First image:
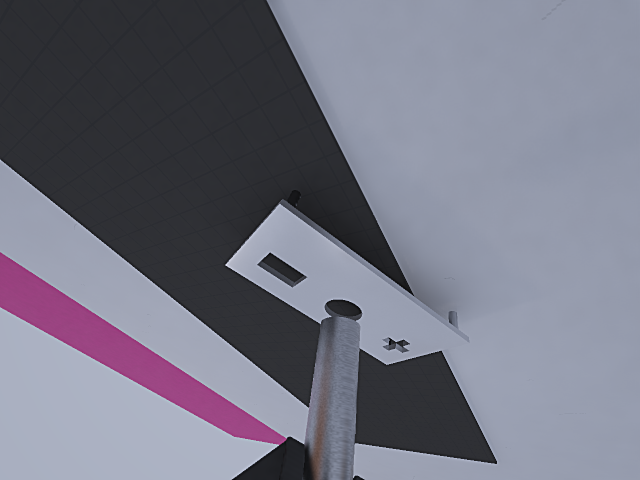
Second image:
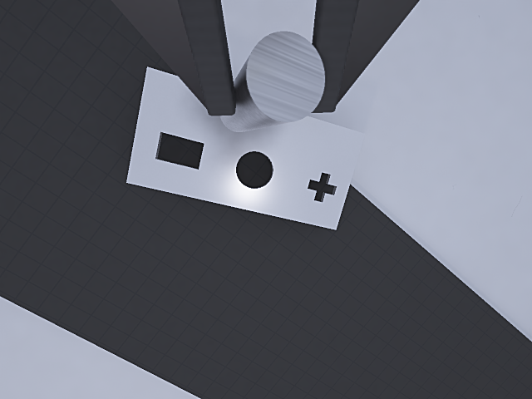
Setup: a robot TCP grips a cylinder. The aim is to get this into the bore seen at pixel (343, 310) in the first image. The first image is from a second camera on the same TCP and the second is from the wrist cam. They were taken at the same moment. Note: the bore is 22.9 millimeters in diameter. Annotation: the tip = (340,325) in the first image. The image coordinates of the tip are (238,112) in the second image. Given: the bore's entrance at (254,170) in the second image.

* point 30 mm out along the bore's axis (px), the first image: (332,359)
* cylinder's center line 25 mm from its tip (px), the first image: (335,384)
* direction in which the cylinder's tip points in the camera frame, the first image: [0.12, -0.77, 0.62]
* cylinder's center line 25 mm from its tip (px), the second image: (248,105)
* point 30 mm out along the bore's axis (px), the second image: (259,173)
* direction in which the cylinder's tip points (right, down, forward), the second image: [-0.28, -0.23, 0.93]
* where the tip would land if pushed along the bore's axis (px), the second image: (238,120)
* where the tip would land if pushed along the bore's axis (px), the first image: (350,280)

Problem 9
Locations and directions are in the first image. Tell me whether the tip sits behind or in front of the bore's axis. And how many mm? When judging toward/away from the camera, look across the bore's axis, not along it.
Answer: in front, 30.3 mm

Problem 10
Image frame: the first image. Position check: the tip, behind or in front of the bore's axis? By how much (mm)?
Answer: in front, 30.3 mm

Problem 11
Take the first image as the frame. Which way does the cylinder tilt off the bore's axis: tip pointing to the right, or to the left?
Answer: left

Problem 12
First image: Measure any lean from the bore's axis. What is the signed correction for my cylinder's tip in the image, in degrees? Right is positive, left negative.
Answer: 7°

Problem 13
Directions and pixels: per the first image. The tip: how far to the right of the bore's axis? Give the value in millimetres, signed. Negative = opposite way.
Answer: 0.3

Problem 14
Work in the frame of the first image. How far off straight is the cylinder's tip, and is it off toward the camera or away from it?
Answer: 6°, toward the camera

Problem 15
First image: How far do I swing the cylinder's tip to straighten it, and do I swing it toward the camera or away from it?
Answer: 6°, away from the camera
